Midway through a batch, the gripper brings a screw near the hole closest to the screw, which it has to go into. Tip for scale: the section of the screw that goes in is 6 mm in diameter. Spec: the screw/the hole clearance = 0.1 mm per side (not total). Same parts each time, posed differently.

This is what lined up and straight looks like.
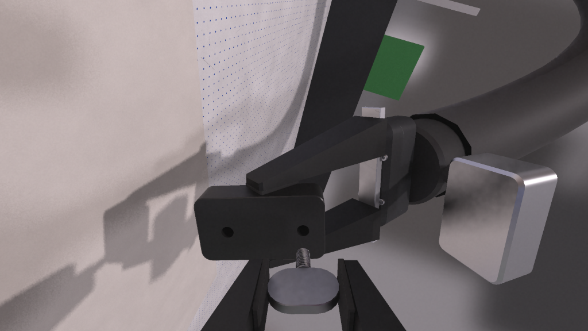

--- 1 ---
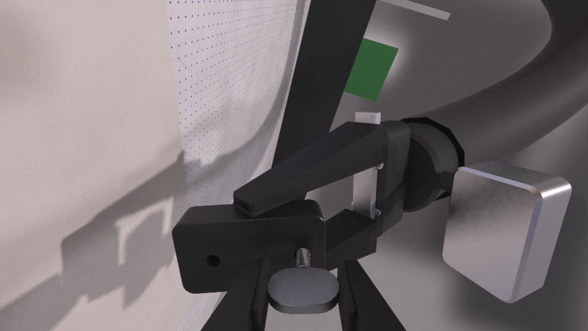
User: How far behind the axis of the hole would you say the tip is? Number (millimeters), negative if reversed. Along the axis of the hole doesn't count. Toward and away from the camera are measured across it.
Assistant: -1.6
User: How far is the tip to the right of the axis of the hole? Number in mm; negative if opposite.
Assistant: 1.0
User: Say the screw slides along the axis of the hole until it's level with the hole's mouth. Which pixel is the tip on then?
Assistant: [302, 251]

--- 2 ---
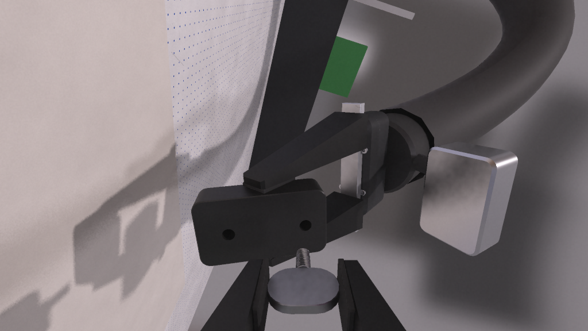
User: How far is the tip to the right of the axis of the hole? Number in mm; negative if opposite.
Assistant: -5.1
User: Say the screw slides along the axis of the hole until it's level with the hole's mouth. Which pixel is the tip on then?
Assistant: [295, 228]

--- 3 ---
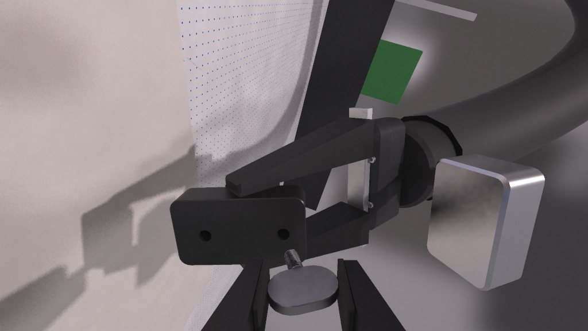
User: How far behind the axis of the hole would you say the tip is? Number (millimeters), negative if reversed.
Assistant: 1.2
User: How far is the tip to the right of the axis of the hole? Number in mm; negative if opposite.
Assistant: 4.2
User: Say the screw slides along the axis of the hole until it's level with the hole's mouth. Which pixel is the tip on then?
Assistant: [291, 237]

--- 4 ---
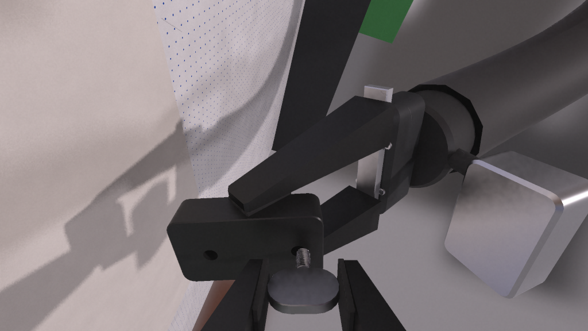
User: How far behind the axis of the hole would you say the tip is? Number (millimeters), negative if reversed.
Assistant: 0.8
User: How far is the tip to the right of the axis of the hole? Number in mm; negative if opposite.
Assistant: 2.1
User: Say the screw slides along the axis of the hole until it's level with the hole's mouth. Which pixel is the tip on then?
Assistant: [303, 252]

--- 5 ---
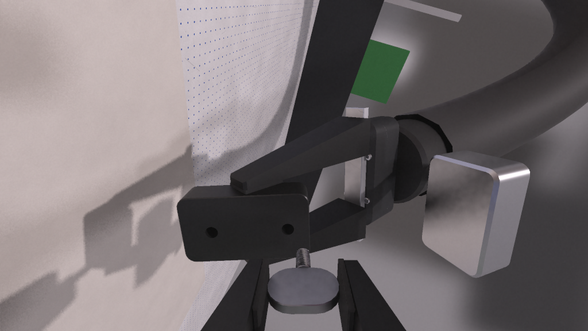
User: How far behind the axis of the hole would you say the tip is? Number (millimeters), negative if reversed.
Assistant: 0.9
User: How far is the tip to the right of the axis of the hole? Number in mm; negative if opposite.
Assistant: 6.9
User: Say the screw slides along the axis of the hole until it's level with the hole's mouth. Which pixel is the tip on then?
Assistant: [301, 230]

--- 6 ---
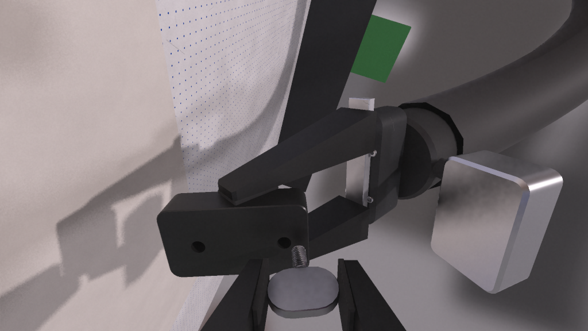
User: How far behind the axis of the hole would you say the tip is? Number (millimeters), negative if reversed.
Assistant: 0.7
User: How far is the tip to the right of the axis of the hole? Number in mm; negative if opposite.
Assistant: 6.1
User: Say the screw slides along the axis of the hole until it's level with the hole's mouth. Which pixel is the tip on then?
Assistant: [298, 244]

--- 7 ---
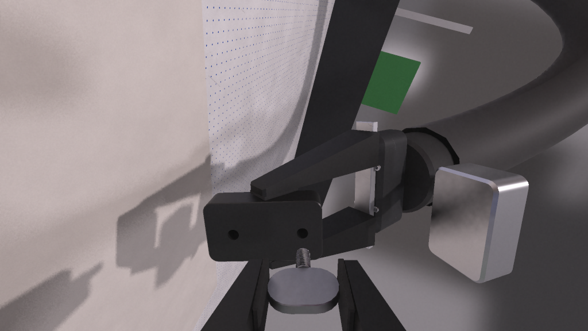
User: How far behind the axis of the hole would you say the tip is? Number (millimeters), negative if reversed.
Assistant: -6.6
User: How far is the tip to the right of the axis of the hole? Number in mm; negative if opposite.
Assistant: 0.4
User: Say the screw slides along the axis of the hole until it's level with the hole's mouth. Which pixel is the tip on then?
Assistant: [302, 222]
